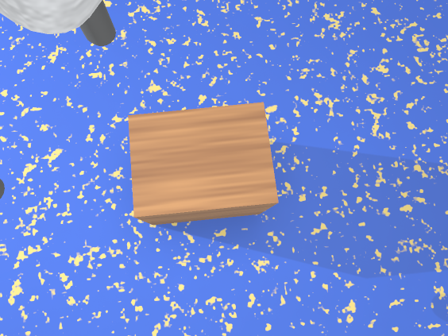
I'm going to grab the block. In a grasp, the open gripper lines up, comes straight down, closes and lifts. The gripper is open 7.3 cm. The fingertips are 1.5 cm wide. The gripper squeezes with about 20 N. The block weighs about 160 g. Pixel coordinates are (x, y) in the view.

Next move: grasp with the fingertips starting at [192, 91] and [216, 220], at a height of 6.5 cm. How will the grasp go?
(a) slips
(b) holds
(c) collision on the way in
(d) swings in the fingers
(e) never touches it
e
